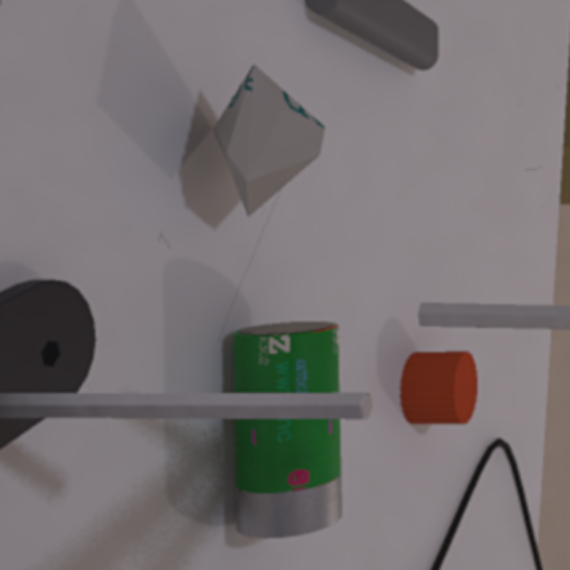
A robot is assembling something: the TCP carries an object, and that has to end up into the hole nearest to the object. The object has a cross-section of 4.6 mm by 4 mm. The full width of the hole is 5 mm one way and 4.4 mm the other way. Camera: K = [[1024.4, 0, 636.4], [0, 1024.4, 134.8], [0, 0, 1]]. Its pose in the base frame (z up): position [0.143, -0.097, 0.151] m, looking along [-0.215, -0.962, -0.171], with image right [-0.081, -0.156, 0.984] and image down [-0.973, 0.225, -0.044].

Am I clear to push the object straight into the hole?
Not yet. Swing the object's tail end 10 deg toward the viewer, pivoting on its tip. Move the object 6 mm toward the bottom of the picture and 3 mm away from the viewer. Then guide it straight in.
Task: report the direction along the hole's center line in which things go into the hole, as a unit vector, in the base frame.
[0.00, 0.00, -1.00]
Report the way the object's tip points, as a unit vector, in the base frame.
[0.10, 0.14, -0.99]
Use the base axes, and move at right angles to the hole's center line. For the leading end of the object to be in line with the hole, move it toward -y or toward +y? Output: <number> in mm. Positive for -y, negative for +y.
0
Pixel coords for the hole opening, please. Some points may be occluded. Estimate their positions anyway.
(51, 353)
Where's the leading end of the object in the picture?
(420, 314)
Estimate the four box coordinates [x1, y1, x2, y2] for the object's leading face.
[417, 302, 423, 326]
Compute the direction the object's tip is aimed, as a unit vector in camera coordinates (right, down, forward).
[-1.00, -0.02, 0.01]
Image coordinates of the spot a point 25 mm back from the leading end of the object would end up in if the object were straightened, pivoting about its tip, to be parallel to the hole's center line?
(558, 312)
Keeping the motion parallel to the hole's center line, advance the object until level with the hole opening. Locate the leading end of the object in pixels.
(42, 320)
